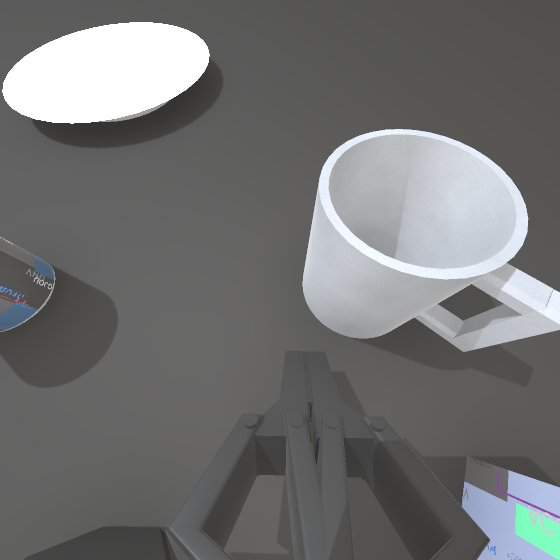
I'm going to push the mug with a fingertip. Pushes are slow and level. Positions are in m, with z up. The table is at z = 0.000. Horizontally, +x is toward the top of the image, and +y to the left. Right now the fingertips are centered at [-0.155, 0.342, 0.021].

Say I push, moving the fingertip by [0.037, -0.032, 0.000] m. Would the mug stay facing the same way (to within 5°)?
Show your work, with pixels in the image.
The push goes from [304, 368] to [357, 298].
In the image, it goes mostly up.
The center of mass is at [383, 264]. Projected to the push's height, it's at [374, 277].
The push's line passes through the center of mass.
Pushing up, through the center of mass, slides it with almost no turn.
Answer: Yes
